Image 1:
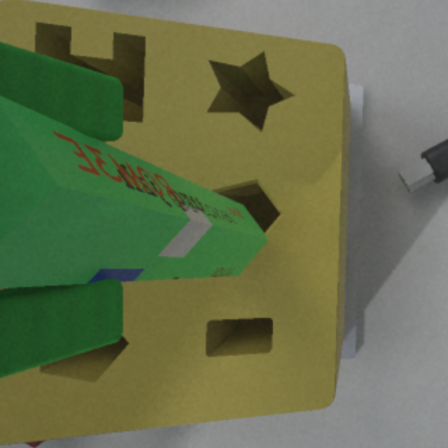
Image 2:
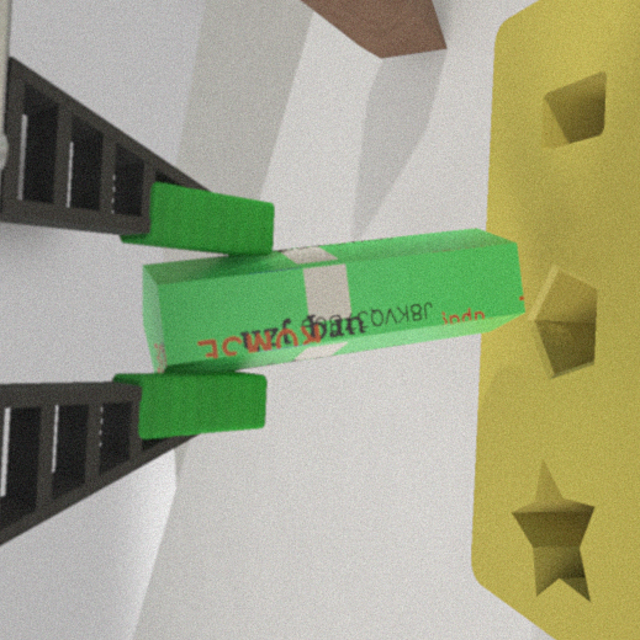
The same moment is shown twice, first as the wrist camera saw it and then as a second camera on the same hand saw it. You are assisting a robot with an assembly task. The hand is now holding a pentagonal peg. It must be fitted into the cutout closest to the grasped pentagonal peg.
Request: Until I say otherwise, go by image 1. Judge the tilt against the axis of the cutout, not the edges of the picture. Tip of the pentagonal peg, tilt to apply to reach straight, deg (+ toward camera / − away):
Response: -2.1°
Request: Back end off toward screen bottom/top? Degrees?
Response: Toward screen top, 10.1°
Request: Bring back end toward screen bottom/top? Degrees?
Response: Toward screen bottom, 10.1°
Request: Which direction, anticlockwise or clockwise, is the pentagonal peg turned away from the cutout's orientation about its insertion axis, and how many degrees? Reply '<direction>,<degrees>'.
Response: anticlockwise,1.7
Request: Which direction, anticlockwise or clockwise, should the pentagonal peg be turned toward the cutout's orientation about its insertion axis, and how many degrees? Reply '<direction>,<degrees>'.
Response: clockwise,1.7
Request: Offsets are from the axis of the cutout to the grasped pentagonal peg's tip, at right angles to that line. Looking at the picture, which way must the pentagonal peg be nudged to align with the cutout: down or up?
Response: Up
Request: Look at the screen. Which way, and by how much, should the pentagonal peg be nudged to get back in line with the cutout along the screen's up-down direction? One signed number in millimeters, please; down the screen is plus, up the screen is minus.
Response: -7.4 mm
